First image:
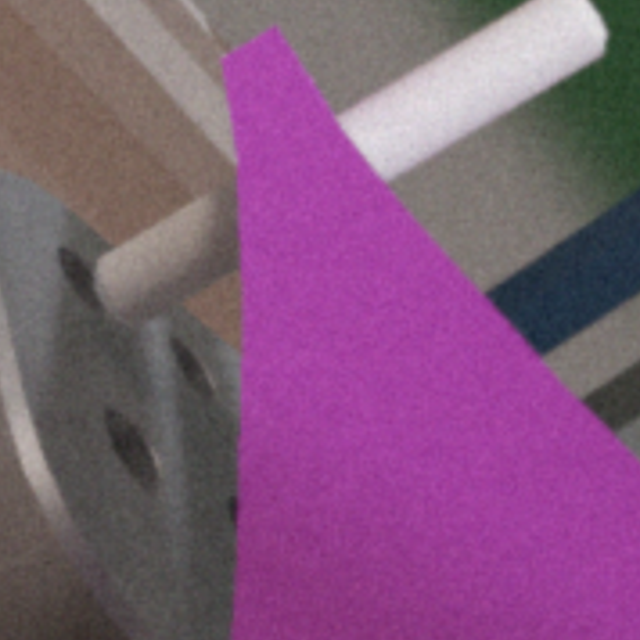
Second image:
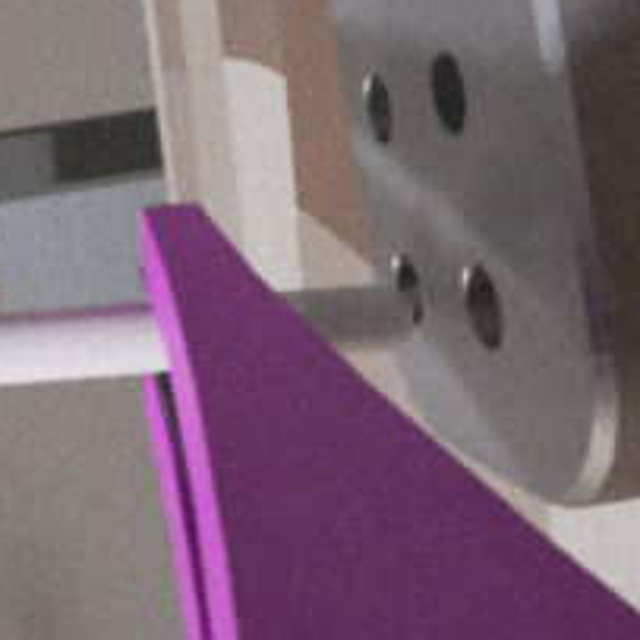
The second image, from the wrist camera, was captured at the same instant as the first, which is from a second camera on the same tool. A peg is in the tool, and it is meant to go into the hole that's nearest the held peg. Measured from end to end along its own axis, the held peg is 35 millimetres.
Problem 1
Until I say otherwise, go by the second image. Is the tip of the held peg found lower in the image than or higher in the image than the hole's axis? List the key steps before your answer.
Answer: Tip at (404, 316), hole at (407, 288)
Gap along the axis ≈ 1.9 mm
Pushed straight in, it lands at (430, 312)
Its miss has a component of 26.7 px toward the bottom of the picture
Scale that way ≈ 13.53 px/mm
Offset = 26.7 / 13.53 = 2.0 mm
Answer: lower

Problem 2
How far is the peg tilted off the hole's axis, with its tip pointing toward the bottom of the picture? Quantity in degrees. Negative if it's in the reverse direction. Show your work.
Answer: Tip at (404, 316)
20 mm back along its center line: (132, 337)
If it were straight, that would be at (134, 360)
The difference has a component of 22.9 px toward the top of the picture
At about 13.98 px/mm, that's 22.9 / 13.98 = 1.6 mm
Its back end leans asin(1.6 / 20) = 5° that way, so its tip points toward the bottom of the picture
Answer: 5

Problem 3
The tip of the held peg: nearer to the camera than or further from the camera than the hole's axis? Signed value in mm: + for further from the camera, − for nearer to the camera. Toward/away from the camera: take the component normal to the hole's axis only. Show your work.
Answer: The second image: tip at (404, 316), hole at (407, 288)
The first image: tip at (108, 299), hole at (84, 280)
Let g be the gap along the axis, d the offset away from the second image's camera, and s the offset downward in the second image
s ≈ 2.0 mm
In the second image it looks 0.6 mm out along the axis: 0.95 g + 0.31 d = 0.6
In the first image it looks 1.9 mm across the axis (down is positive): -0.8 d - 0.6 s = 1.9
Solving: g = 1.9 mm, d = -3.9 mm
Answer: -3.9

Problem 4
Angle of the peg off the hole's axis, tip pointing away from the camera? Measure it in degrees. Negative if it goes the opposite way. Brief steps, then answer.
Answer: If it were straight, the peg would be seen about 72° from end-on
It's seen about 70° from end-on
Its back end leans 72 - 70 = 2° nearer to the camera, so its tip points further from the camera
Answer: 2

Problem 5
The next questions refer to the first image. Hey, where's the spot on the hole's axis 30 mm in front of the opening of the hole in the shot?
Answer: (448, 20)

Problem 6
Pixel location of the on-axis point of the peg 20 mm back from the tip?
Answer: (375, 141)

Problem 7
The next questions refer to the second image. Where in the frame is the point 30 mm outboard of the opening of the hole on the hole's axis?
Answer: (20, 351)

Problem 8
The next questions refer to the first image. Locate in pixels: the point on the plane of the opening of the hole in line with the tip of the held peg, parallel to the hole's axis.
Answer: (85, 315)
